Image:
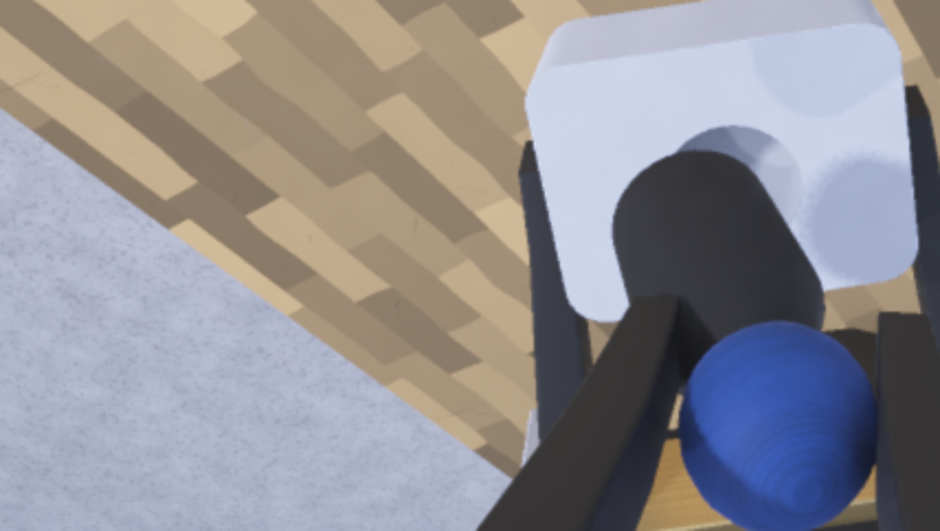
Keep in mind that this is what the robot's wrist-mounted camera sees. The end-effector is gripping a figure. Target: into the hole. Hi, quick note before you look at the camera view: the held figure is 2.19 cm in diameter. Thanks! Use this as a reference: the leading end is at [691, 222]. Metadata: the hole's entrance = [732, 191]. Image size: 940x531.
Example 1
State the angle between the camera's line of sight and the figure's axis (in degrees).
29.1°
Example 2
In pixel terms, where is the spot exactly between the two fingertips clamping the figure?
[777, 347]
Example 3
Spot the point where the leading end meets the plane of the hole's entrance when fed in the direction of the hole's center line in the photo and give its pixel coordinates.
[691, 152]
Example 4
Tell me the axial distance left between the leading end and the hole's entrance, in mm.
23.8 mm
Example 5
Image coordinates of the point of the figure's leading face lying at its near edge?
[687, 152]
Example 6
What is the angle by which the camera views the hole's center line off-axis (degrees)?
25.8°
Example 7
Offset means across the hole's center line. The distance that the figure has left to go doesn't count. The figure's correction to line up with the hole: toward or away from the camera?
Away
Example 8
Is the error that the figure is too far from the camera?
No
